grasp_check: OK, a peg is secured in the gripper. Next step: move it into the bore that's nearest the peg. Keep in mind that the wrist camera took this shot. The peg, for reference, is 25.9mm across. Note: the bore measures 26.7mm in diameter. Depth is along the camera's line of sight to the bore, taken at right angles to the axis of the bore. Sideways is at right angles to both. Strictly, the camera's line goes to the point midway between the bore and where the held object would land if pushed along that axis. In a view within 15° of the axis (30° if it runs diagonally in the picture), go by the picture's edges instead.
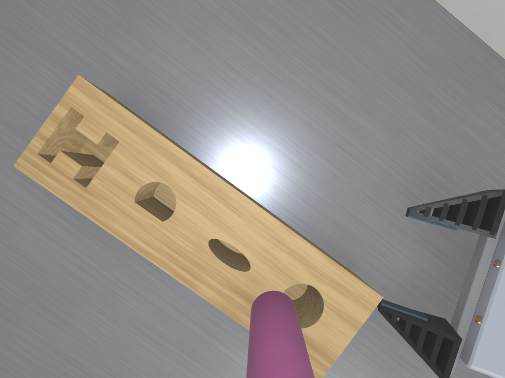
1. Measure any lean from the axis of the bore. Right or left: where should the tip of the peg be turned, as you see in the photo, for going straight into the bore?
left
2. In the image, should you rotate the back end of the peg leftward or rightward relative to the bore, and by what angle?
Rightward, 4°
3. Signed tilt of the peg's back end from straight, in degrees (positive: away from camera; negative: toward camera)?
-2°
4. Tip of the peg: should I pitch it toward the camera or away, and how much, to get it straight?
Toward, 2°
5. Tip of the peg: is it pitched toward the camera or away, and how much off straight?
Away, 2°
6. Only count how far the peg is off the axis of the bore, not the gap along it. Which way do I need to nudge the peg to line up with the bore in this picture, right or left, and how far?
Right, 16.1 mm
